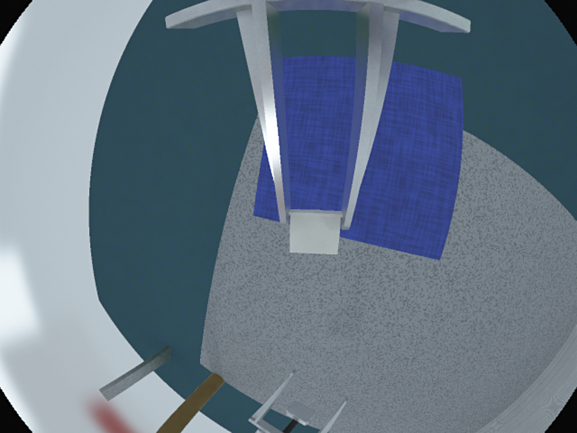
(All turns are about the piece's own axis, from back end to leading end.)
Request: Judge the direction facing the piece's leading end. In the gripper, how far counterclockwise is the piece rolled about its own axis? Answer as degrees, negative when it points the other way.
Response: -1
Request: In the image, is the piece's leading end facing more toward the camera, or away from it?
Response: away
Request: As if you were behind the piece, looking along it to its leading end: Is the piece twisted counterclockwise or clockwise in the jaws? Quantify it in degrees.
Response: 1 degree counterclockwise
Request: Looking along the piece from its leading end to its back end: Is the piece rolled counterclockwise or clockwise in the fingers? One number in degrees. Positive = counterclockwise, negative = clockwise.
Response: -1
